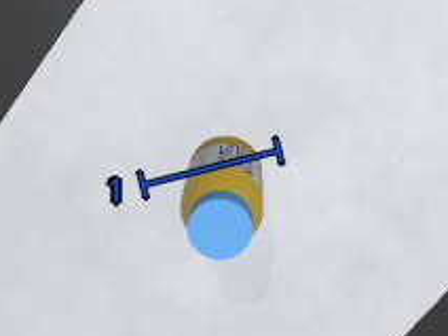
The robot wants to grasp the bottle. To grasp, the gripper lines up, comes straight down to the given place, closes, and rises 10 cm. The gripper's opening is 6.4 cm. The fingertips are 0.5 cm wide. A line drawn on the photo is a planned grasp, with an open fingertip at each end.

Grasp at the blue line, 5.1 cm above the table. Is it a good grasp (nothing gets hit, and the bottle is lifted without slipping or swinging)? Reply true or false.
false
